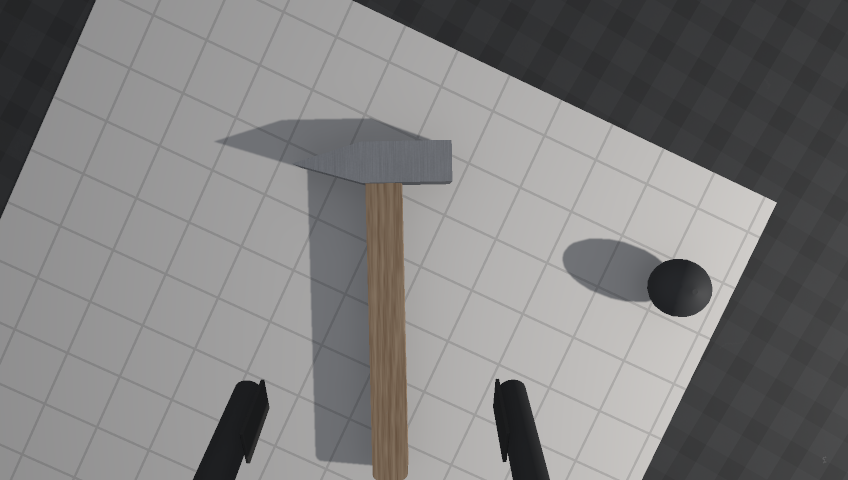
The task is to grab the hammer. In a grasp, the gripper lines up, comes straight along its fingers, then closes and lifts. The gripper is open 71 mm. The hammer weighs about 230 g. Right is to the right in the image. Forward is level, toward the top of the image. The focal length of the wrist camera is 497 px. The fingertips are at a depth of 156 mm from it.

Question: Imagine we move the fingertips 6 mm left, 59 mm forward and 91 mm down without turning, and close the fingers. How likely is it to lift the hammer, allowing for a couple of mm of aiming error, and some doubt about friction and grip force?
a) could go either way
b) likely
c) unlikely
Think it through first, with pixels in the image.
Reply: Open fingertips: [310, 211] and [455, 211]
Their height above the table: 23 mm
Way in: clear.
Between the pads: nothing. They close 6 mm short of it.
Answer: c

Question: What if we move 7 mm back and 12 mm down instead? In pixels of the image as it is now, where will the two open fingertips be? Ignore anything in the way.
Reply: [278, 402] and [489, 402]

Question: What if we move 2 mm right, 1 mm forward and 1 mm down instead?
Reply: [274, 389] and [499, 388]
